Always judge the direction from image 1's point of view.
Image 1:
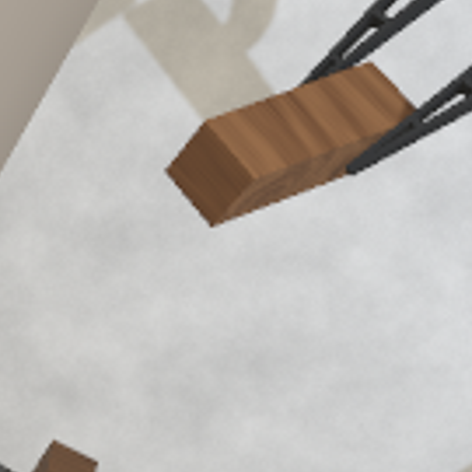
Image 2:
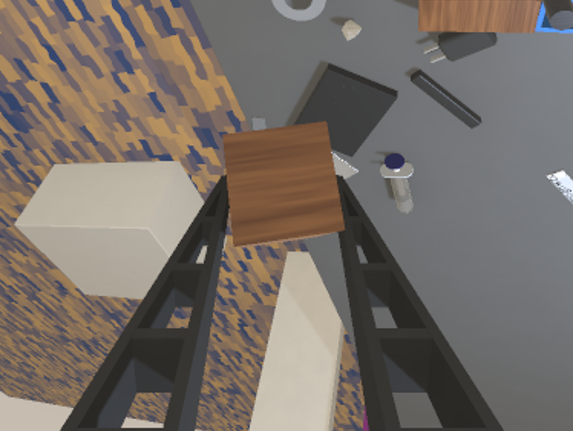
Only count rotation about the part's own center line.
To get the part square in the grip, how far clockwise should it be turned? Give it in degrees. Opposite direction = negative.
-8

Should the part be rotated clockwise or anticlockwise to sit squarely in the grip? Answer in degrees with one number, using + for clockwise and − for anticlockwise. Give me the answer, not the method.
-8
